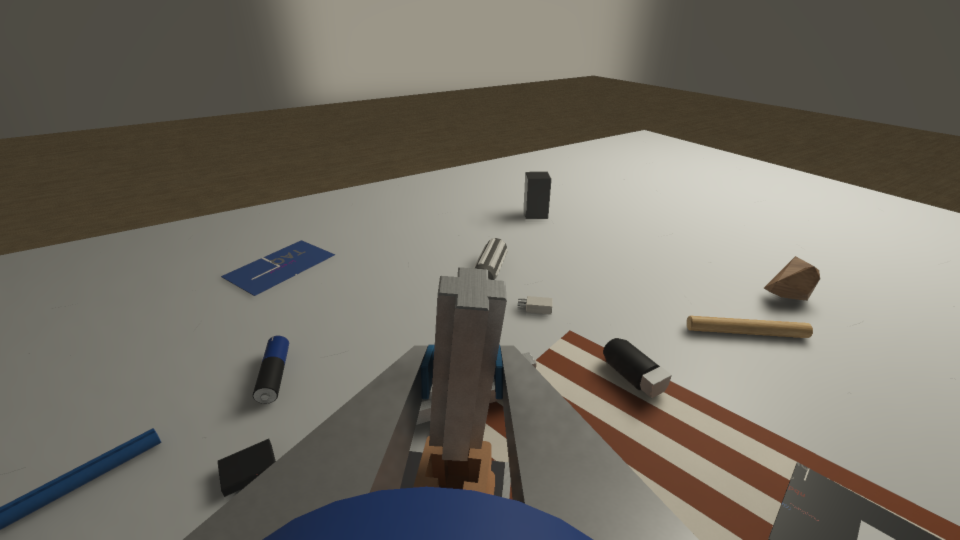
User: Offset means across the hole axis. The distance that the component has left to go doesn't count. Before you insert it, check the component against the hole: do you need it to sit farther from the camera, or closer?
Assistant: Closer
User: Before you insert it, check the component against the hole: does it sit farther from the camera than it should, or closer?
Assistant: Farther
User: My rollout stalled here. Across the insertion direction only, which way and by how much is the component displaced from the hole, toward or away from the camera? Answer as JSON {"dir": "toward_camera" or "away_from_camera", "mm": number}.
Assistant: {"dir": "away_from_camera", "mm": 6}
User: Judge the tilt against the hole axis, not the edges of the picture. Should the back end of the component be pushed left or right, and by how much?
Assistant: Left, 6°
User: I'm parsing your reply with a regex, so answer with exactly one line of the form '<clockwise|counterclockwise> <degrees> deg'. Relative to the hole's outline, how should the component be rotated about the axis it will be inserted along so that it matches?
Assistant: clockwise 8 deg
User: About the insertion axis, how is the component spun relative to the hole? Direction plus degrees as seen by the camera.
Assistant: CCW 8°
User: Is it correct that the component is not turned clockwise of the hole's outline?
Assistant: Yes
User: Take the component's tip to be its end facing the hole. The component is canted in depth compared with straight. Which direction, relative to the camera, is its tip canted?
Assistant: Away from the camera
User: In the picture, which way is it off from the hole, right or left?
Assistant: right
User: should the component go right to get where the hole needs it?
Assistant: no
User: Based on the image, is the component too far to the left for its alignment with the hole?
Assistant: No
